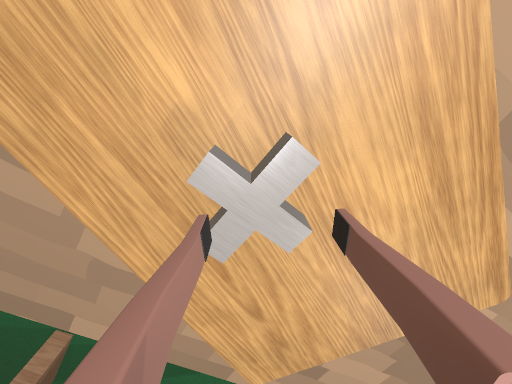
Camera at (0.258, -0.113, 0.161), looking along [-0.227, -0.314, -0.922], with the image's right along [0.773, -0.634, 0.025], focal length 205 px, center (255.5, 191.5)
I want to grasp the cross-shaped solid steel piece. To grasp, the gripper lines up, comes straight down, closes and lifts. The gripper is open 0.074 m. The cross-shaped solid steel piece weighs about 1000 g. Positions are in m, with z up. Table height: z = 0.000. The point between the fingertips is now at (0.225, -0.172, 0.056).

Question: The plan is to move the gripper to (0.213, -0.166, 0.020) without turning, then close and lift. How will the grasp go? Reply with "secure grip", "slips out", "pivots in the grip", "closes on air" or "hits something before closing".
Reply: secure grip
